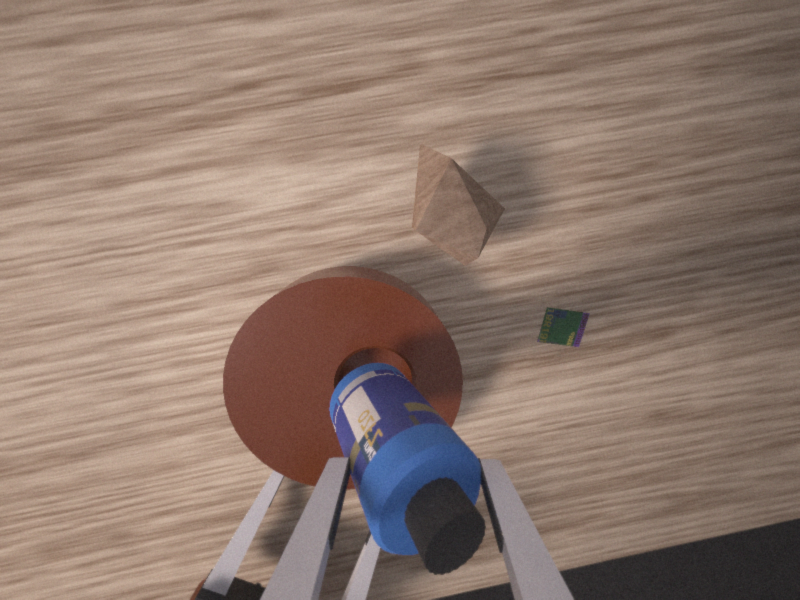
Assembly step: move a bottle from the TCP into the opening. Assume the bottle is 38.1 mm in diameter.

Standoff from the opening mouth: 17.3 mm
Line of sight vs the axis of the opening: 30°
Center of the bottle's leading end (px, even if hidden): (369, 398)

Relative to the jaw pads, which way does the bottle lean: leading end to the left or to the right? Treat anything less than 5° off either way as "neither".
Left
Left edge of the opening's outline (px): (337, 384)
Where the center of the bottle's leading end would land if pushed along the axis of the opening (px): (370, 380)

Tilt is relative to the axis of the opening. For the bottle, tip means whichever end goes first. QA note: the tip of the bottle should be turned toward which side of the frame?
Right

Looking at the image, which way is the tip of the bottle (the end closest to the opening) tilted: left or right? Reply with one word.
left
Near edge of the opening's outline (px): (375, 349)
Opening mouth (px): (375, 384)

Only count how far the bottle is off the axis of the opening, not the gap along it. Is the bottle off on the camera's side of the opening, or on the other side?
the camera's side

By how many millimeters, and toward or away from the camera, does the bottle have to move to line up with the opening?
2.4 mm away from the camera.
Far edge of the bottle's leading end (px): (369, 429)
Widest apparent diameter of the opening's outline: 75 px
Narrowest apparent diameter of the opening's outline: 67 px
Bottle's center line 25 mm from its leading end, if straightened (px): (368, 434)
